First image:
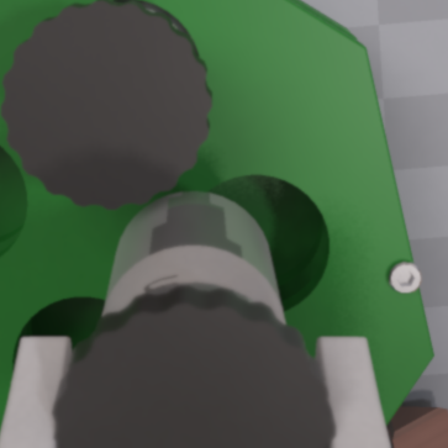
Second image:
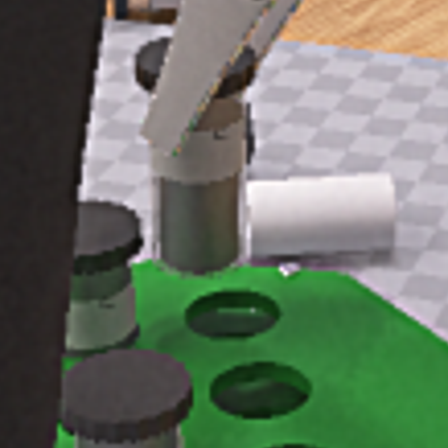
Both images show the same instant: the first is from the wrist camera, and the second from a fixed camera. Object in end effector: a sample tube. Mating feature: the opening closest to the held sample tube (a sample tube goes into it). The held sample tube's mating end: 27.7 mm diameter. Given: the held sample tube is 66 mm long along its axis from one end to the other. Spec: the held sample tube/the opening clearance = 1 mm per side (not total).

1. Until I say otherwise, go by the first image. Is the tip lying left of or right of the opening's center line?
left

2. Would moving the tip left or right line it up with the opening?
right

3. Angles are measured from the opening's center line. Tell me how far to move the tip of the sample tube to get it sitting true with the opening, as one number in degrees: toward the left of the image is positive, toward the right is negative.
-2°

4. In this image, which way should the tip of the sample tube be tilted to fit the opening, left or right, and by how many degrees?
Right, 2 degrees

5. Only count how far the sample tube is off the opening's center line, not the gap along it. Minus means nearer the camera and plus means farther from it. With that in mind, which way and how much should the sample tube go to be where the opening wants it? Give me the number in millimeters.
+4.2 mm

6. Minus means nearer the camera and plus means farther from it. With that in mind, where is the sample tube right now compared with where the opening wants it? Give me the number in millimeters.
-4.2 mm
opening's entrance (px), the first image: (255, 246)
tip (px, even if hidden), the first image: (193, 265)
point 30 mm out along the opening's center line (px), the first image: (259, 298)
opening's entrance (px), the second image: (232, 314)
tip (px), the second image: (199, 259)
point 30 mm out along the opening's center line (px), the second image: (229, 228)
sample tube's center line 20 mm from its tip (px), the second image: (198, 199)
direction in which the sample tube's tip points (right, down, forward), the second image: [-0.03, 0.91, 0.41]
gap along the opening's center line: 24.6 mm
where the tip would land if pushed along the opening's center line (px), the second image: (203, 330)
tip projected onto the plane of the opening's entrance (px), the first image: (196, 226)
